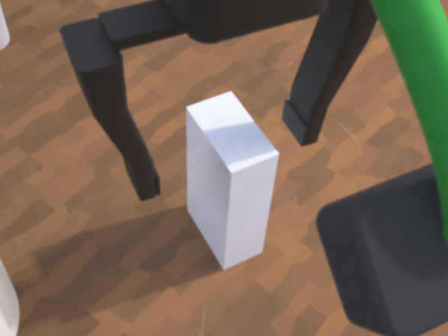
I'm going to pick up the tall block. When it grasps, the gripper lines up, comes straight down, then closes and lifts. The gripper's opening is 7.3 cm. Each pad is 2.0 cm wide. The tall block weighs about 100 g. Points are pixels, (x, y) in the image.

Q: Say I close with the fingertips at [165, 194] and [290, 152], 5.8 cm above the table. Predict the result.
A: It's held firmly, and lifts cleanly.
